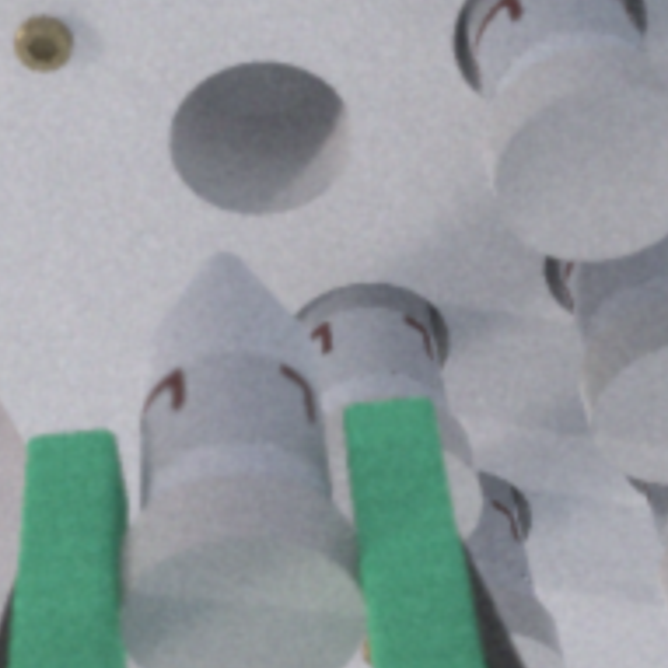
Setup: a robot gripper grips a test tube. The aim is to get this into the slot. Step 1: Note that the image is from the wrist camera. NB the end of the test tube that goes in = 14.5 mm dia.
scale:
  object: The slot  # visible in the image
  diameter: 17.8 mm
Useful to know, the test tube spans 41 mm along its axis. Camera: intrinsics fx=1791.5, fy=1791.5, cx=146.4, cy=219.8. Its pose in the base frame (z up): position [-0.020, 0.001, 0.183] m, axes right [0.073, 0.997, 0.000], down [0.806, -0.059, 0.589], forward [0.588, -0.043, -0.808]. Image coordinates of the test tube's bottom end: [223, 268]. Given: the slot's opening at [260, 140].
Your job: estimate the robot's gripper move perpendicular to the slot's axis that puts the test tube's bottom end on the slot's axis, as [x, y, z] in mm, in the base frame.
[-2.1, 4.3, 0.0]
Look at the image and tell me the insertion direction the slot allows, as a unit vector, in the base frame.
[0.00, 0.00, -1.00]
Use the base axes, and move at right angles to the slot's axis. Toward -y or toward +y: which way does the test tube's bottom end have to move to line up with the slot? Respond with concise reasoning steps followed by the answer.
Move to the right ≈ 4.3 mm, along [-0.02, 1.00, 0.00]
Move further from the camera ≈ -2.0 mm, along [1.00, 0.02, 0.00]
y: 4.3 × 1.0 + -2.0 × 0.02 = 4.3 mm
Answer: +y
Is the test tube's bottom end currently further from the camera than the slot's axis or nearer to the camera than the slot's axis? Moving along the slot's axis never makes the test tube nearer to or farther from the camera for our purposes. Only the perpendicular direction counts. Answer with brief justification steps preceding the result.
Tip at [223, 268], slot at [260, 140]
Gap along the axis ≈ 16.9 mm
Pushed straight in, it lands at [217, 161]
Its miss has a component of 17.2 px further from the camera
Scale that way ≈ 8.61 px/mm
Offset = 17.2 / 8.61 = 2.0 mm
Answer: further
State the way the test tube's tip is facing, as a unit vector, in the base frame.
[0.00, 0.00, -1.00]
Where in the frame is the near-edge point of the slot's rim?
[255, 61]
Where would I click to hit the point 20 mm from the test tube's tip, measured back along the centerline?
[231, 420]
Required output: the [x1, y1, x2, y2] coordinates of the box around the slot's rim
[168, 61, 353, 215]
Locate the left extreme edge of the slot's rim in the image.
[169, 147]
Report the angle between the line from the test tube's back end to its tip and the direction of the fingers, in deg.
0°
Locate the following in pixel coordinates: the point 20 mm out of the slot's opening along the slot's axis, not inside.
[272, 267]
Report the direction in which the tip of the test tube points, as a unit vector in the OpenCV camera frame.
[0.00, -0.59, 0.81]
